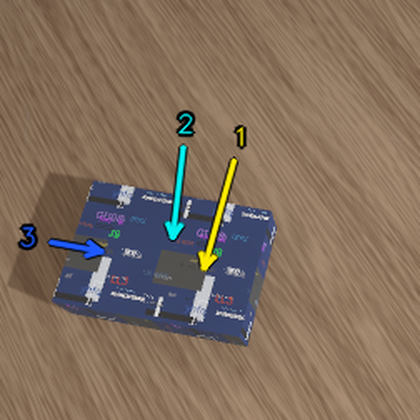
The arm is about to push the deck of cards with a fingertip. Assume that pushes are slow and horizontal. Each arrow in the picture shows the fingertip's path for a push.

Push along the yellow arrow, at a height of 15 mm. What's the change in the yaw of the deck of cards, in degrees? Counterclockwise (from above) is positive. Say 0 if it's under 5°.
-31
